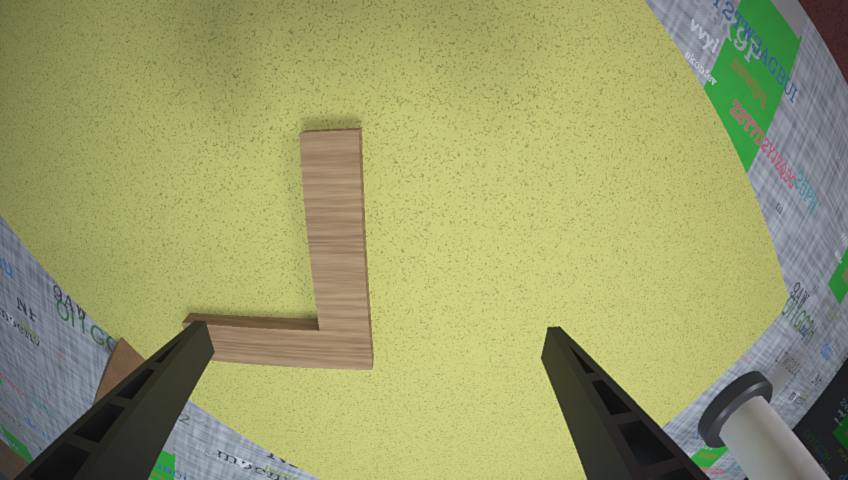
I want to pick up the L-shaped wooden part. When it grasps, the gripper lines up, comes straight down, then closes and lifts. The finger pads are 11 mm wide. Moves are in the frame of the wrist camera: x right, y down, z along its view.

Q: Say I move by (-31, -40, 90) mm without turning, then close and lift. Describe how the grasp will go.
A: It's held firmly, and lifts cleanly.

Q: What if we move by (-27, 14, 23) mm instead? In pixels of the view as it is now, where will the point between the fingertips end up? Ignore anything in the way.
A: (303, 366)

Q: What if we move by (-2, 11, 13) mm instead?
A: (370, 368)

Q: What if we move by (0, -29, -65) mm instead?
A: (273, 234)

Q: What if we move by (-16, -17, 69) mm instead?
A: (356, 265)
